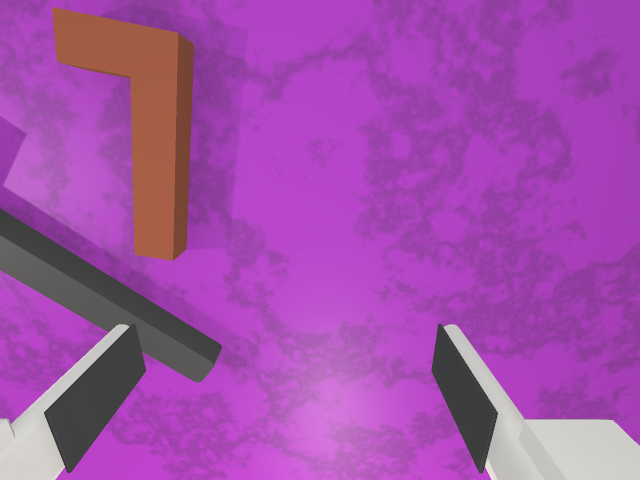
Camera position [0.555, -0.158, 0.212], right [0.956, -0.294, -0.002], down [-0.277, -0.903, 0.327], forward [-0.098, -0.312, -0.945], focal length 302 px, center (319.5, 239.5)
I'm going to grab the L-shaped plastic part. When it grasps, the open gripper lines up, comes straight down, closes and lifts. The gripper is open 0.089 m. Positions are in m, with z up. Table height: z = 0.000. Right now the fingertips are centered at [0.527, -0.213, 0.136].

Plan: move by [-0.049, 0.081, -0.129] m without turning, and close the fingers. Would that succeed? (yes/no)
yes

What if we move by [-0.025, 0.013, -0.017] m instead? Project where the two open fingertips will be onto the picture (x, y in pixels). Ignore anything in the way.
[87, 302] and [340, 302]

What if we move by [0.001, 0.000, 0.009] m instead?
[126, 367] and [447, 367]

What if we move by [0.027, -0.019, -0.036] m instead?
[267, 311] and [475, 311]

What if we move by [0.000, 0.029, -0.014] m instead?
[122, 245] and [402, 245]
